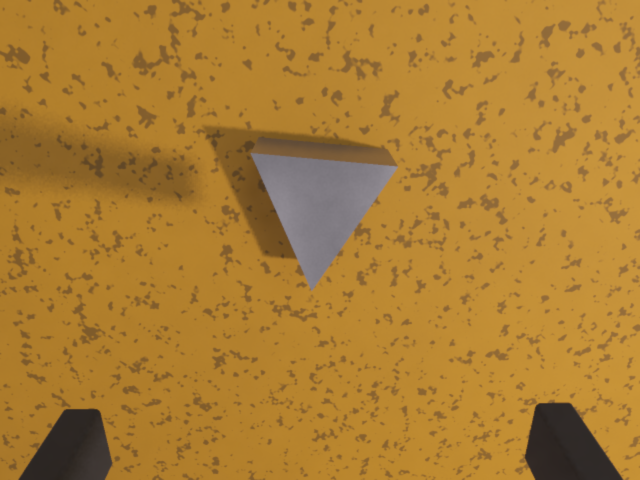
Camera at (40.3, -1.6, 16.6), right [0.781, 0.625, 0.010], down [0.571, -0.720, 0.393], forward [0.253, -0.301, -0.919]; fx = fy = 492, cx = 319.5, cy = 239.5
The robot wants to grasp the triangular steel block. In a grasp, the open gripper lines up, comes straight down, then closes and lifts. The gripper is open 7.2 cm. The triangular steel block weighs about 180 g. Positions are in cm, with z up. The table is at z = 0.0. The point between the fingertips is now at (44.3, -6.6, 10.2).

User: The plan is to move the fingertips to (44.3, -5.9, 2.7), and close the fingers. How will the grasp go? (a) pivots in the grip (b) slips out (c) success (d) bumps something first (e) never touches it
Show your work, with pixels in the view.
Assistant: Open fingertips: (212, 235) and (446, 232)
Their height above the table: 2.7 cm
Way in: clear.
Between the pads: nothing. They close 0.3 cm short of it.
Answer: e

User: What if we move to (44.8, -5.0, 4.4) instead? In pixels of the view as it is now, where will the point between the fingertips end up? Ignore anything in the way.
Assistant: (366, 245)

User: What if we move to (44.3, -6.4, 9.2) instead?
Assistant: (323, 389)

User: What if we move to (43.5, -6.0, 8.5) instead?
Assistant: (302, 330)

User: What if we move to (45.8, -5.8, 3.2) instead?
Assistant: (370, 267)
